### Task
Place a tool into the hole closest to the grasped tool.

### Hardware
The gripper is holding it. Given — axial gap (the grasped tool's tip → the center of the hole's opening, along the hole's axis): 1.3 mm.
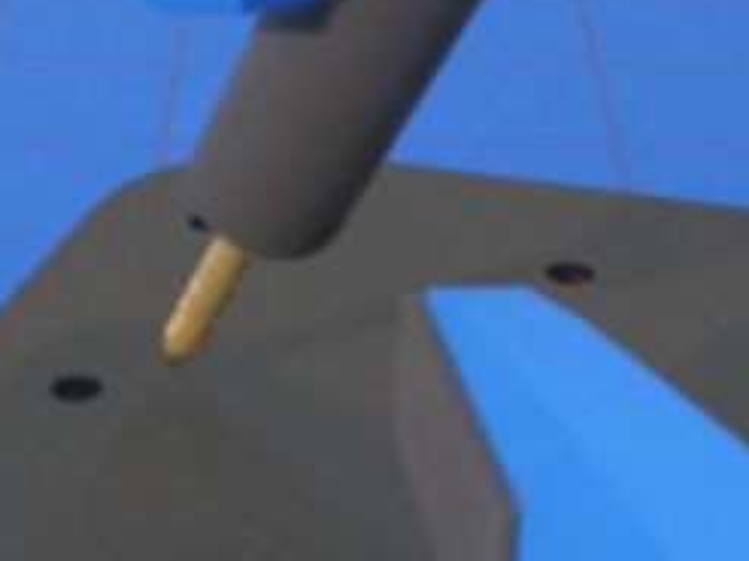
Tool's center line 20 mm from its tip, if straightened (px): (165, 133)
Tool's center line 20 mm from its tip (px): (245, 229)

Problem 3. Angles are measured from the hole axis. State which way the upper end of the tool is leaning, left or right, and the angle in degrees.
Right, 15 degrees
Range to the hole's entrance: 17.3 cm

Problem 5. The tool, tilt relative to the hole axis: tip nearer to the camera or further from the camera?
Further
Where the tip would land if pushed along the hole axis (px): (168, 383)
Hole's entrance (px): (76, 388)

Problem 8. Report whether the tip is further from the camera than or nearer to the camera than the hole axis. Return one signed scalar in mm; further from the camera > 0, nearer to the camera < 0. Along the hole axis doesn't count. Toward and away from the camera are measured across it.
0

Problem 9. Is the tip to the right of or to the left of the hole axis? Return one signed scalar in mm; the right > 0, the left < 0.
+7

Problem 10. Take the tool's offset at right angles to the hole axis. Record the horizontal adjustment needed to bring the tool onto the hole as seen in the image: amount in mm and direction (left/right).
7 mm left
